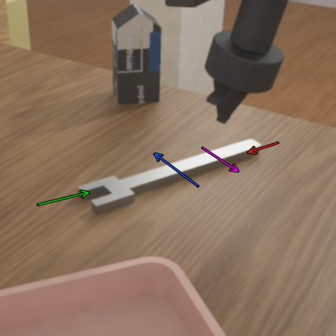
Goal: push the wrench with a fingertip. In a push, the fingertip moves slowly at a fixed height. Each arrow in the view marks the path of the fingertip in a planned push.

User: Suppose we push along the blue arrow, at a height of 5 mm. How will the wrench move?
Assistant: It slides, and turns counterclockwise by about 30° (seen from above).
